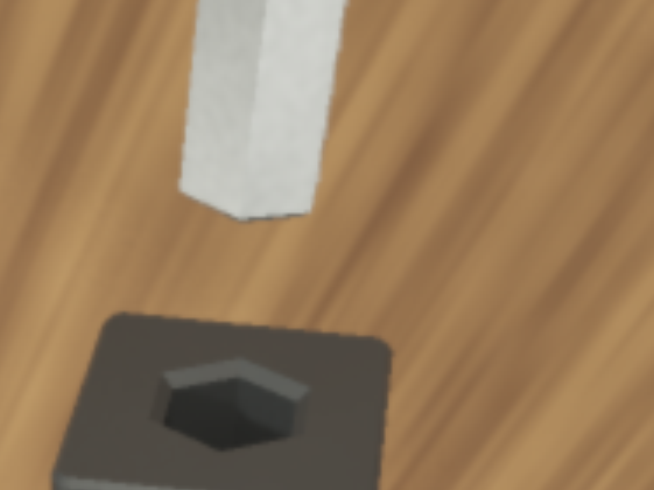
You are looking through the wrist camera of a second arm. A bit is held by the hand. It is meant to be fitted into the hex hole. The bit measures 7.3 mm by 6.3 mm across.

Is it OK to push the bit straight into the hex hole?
No. Tilt the bit's tail end 3° left, pivoting on its tip. Then push it straight in.
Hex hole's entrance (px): (231, 403)
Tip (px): (249, 193)
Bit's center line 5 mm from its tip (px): (263, 89)
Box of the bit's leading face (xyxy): [190, 166, 308, 221]
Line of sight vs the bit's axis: 65°
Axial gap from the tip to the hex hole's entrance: 12 mm
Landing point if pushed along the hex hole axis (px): (234, 402)
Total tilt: 3°
